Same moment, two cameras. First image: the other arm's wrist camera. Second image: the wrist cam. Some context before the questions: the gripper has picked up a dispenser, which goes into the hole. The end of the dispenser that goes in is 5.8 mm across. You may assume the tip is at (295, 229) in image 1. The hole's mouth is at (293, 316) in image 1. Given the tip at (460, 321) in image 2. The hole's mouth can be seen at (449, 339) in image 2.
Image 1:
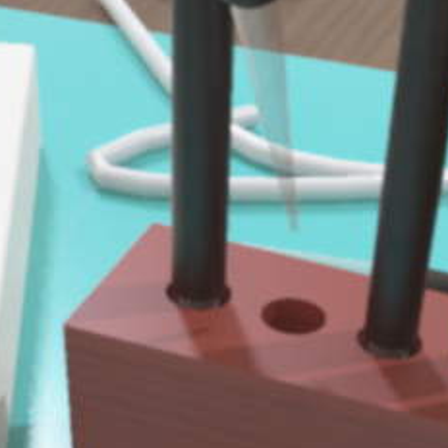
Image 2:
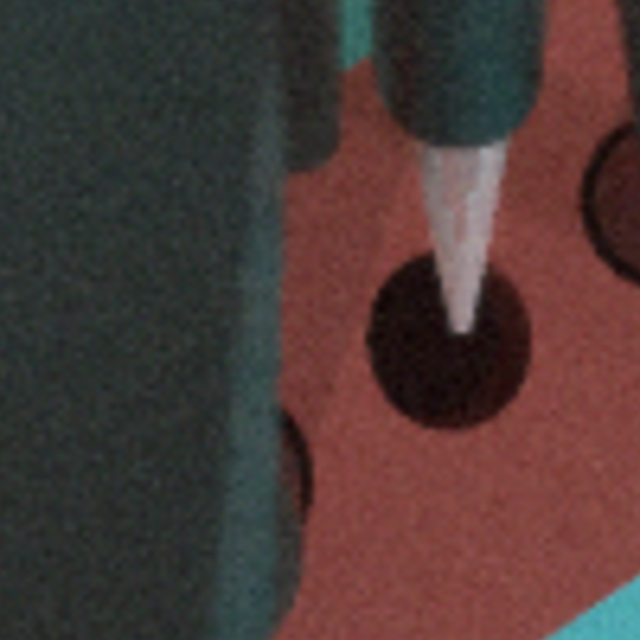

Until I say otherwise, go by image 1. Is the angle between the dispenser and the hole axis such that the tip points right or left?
Right
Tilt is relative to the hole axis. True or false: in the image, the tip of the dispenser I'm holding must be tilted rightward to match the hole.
False
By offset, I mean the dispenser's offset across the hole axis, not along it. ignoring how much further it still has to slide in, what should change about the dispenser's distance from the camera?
make it farther
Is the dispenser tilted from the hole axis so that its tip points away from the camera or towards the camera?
Away
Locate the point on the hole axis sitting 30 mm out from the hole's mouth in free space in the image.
(308, 122)
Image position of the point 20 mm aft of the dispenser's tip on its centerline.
(274, 110)
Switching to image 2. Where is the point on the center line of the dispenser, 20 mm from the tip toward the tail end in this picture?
(459, 192)
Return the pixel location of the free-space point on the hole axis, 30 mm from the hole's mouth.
(474, 342)
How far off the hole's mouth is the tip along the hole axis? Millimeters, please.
14.5 mm
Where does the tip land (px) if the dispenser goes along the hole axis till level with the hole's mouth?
(449, 321)
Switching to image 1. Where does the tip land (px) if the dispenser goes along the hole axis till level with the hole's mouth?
(288, 318)
